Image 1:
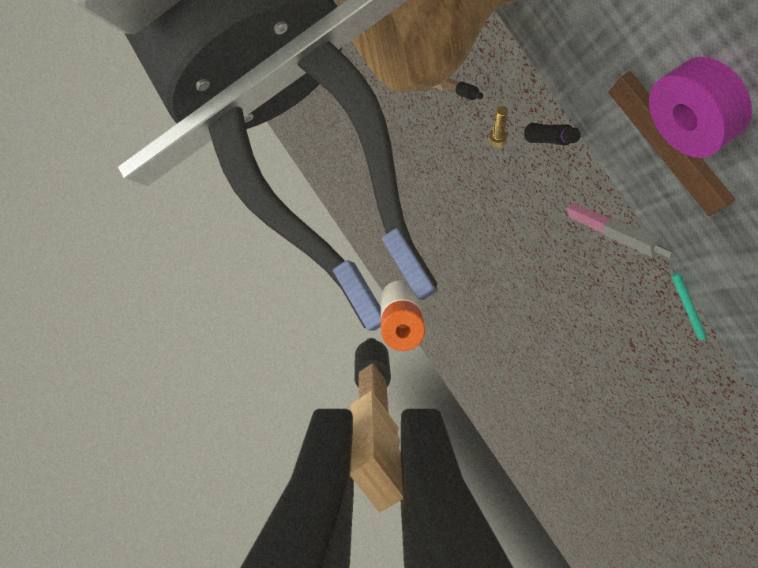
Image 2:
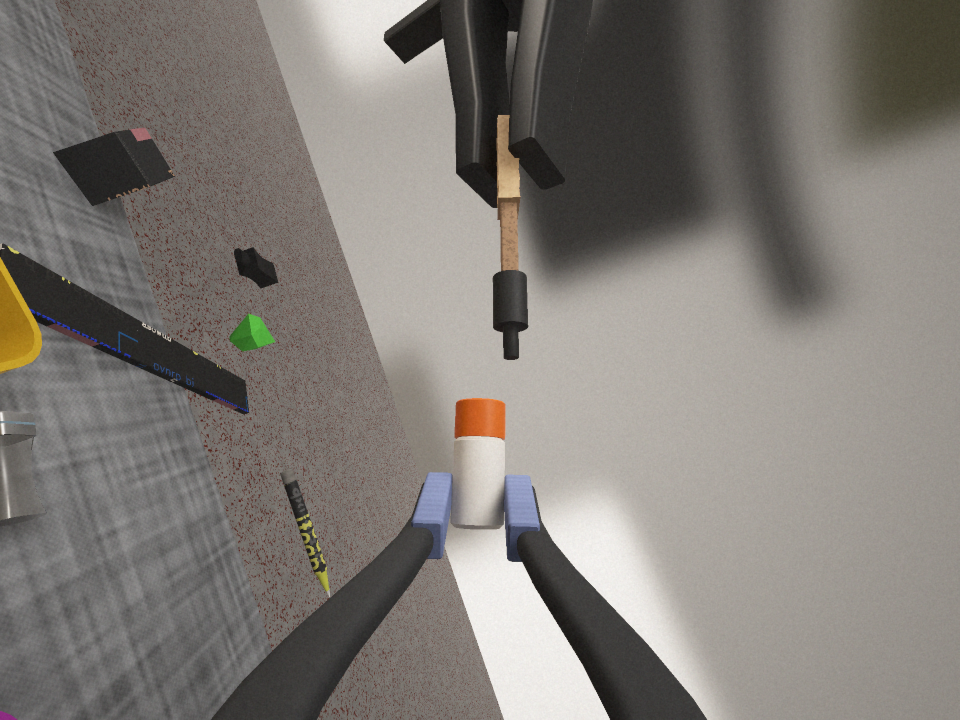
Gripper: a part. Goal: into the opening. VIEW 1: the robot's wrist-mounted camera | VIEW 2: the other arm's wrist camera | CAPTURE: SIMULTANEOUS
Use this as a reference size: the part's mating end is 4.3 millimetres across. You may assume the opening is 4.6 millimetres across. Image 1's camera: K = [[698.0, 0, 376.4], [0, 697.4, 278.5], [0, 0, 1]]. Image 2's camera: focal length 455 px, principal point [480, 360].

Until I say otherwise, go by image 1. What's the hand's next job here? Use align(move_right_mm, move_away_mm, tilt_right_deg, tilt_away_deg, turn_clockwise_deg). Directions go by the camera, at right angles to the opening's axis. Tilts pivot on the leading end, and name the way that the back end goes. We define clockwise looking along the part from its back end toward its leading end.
align(9.9, 0.8, -1, 1, 0)
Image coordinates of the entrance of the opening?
[403, 331]
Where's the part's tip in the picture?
[371, 344]
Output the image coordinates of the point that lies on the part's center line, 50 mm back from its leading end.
[374, 424]
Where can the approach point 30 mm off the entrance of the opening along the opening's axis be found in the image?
[407, 372]
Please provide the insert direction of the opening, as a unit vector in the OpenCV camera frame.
[0.00, -0.30, 0.95]
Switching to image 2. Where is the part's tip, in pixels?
[511, 358]
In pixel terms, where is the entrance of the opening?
[480, 402]
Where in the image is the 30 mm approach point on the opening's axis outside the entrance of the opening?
[483, 302]
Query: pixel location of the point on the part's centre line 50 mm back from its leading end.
[508, 197]
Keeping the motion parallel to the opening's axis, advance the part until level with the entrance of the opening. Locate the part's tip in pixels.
[510, 399]
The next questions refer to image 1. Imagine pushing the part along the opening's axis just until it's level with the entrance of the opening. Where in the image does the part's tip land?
[371, 330]
